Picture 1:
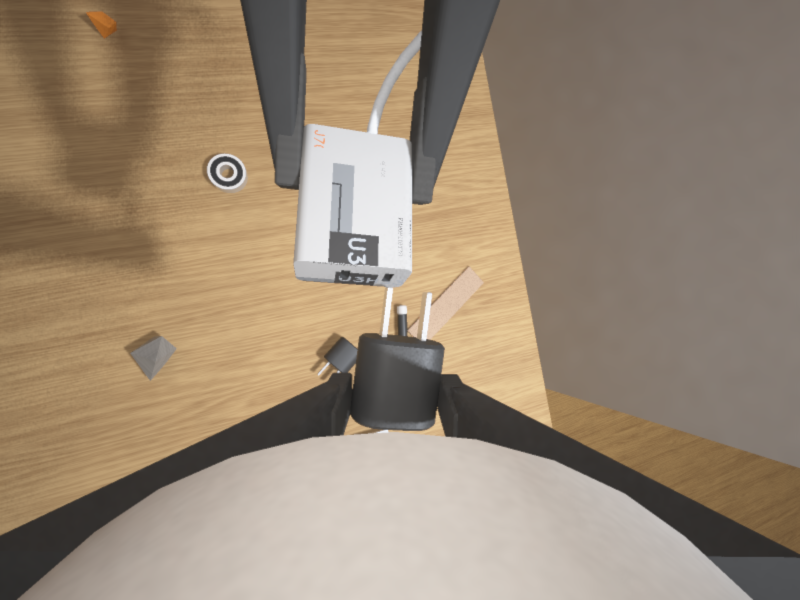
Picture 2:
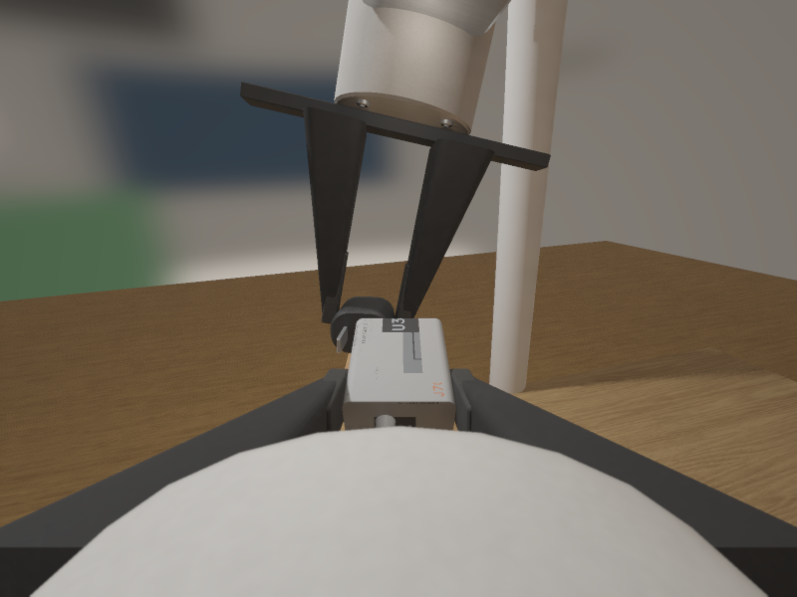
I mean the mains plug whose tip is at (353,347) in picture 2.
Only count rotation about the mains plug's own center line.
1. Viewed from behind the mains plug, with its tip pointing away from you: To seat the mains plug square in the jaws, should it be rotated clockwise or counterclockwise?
counterclockwise
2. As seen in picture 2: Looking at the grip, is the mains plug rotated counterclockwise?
yes
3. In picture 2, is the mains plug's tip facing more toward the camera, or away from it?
toward
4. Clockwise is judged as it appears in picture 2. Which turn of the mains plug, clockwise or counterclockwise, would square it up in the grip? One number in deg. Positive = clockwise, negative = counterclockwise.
11
